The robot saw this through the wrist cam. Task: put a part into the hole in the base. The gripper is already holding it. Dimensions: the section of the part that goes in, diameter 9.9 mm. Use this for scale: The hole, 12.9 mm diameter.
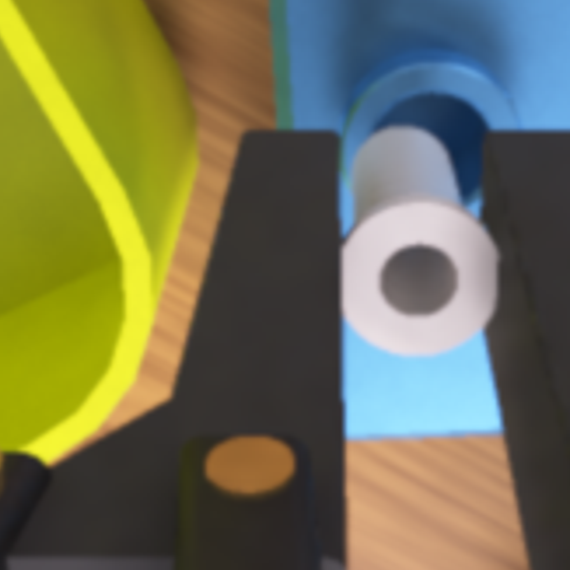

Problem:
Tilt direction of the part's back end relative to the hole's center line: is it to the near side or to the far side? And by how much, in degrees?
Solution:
0 deg
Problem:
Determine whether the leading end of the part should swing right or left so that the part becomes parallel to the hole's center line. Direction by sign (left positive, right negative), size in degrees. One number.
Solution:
0
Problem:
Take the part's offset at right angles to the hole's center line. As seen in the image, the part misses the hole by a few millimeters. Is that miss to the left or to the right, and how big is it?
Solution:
To the left, 4 mm
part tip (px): (401, 174)
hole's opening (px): (432, 153)
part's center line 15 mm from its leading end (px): (410, 230)
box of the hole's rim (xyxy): [370, 93, 494, 211]
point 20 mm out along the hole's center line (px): (449, 224)
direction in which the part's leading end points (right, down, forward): [0.00, -0.32, 0.95]
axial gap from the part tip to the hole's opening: 5 mm
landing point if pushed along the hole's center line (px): (398, 157)
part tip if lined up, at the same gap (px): (436, 170)
